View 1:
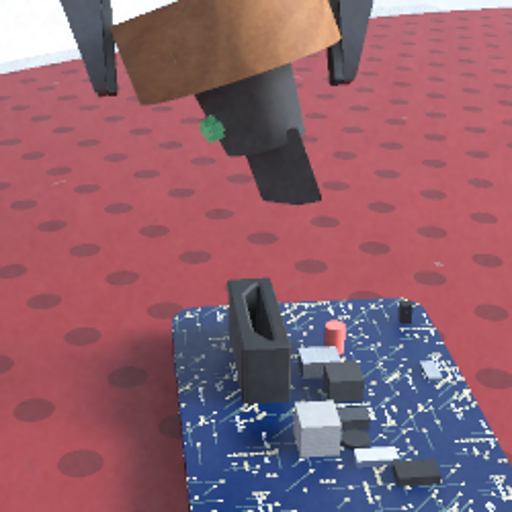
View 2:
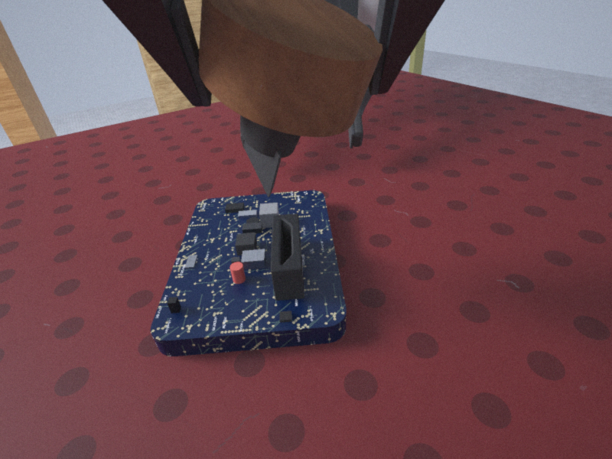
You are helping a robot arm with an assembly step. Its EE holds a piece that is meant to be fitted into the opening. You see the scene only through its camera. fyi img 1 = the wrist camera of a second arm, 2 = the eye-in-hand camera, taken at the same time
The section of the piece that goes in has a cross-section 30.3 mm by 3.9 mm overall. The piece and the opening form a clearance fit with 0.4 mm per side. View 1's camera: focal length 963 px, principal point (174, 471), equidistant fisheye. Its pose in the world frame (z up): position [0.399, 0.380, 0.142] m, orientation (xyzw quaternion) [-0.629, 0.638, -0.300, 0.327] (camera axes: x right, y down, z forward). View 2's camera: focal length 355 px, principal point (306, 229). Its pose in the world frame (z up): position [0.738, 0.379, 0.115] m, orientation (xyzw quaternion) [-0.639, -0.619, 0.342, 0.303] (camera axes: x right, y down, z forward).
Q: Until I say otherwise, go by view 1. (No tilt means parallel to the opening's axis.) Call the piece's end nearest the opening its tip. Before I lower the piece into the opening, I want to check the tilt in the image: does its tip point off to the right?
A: Yes
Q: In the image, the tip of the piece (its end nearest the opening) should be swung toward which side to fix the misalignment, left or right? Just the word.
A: left
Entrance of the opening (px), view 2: (285, 239)
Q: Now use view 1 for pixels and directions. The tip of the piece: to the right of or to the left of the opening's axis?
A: Right
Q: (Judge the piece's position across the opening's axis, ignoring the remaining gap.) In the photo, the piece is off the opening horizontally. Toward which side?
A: The right side
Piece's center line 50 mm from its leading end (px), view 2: (291, 27)
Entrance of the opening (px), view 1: (257, 310)
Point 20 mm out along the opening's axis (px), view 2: (280, 197)
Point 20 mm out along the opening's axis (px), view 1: (257, 239)
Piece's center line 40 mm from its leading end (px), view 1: (228, 44)
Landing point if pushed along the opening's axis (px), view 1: (284, 312)
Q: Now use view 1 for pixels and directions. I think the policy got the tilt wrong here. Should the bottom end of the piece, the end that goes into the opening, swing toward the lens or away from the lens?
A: away
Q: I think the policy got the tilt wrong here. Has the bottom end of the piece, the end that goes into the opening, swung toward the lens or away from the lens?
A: toward
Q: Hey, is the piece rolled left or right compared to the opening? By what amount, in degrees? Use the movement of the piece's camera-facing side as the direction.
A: Right, 21 degrees
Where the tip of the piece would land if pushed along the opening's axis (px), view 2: (270, 237)
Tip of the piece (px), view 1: (286, 200)
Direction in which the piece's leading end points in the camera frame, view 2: [-0.26, 0.68, 0.68]
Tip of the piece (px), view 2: (260, 171)
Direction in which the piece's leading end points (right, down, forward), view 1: [0.36, 0.83, 0.43]
